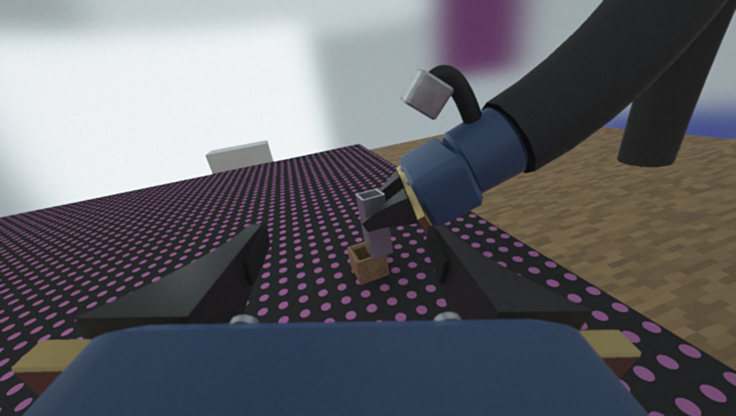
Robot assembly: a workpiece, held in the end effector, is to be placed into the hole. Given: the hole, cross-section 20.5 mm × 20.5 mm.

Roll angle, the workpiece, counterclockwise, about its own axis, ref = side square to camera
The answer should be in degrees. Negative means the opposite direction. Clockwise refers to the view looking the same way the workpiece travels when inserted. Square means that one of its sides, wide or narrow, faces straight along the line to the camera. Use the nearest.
17.0

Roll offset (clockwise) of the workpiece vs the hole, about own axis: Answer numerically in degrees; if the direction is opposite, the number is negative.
0.5

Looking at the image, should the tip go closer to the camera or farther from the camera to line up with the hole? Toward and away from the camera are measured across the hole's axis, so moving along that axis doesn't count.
farther

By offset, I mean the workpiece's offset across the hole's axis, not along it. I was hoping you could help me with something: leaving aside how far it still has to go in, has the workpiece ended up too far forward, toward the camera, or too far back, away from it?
forward

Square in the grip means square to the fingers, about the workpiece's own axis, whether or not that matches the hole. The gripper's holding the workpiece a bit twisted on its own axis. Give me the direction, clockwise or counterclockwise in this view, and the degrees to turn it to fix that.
Clockwise, 19.3°

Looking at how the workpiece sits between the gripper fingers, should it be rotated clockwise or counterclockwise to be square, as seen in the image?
Clockwise

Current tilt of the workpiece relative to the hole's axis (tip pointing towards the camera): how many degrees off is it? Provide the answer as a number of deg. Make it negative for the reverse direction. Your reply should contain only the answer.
3.7

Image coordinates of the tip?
(379, 250)

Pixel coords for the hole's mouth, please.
(366, 250)

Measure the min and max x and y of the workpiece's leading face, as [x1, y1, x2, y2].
[365, 243, 393, 259]

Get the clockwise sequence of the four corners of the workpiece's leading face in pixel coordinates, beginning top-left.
(365, 249), (384, 243), (393, 252), (373, 259)

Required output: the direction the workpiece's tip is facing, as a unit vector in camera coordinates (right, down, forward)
[0.17, 0.92, 0.36]

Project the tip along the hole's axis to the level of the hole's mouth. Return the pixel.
(379, 252)
